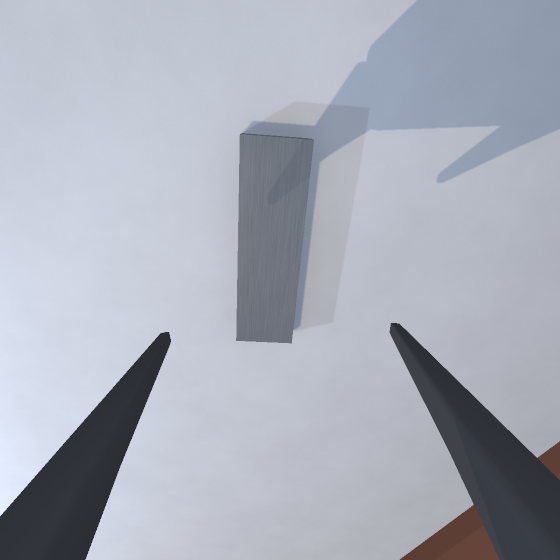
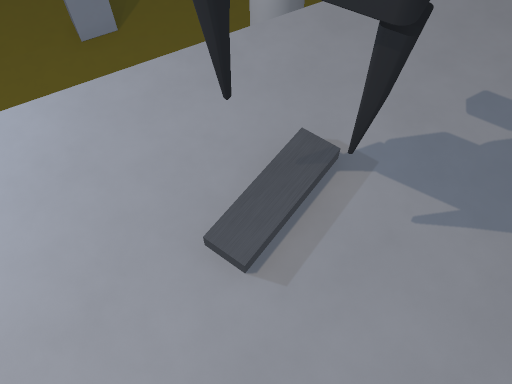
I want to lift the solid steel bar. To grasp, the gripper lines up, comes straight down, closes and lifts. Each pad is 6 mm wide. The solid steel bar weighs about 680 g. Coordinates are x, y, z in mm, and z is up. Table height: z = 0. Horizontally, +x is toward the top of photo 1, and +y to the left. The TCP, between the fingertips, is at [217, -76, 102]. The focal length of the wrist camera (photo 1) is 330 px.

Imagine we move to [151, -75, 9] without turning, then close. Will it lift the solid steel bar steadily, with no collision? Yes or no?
No

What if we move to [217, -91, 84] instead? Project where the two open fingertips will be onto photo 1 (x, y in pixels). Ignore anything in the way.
[214, 313] and [410, 305]

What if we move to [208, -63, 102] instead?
[142, 355] and [357, 346]

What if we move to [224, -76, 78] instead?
[182, 295] and [376, 287]

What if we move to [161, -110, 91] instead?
[257, 410] and [431, 403]

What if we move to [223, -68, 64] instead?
[172, 283] and [352, 276]

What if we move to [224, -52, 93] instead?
[117, 311] and [331, 303]

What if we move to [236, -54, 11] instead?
[169, 227] and [314, 222]

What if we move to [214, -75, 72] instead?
[185, 306] and [367, 299]
